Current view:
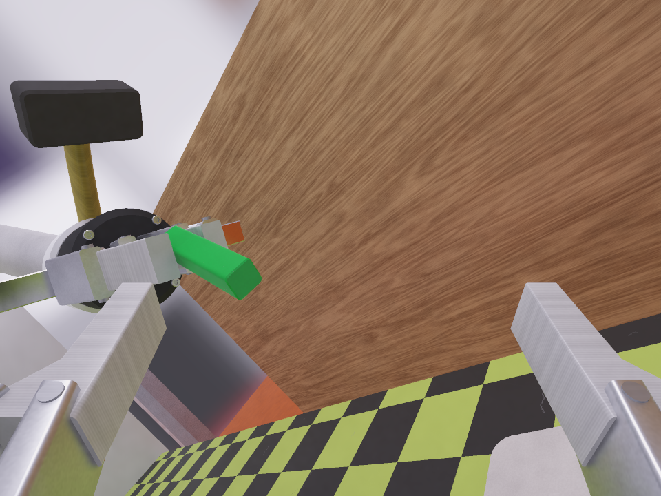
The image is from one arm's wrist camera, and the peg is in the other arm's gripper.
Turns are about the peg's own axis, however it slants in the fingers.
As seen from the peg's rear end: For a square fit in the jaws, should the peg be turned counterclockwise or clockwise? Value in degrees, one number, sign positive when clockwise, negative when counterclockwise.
-25

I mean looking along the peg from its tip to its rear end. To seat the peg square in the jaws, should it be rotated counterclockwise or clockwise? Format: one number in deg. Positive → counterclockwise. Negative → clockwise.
-25

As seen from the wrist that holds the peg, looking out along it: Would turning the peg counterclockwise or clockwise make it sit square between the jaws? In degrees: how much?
Counterclockwise, 25 degrees

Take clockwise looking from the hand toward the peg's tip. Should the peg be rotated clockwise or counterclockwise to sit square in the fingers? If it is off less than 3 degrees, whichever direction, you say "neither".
Counterclockwise
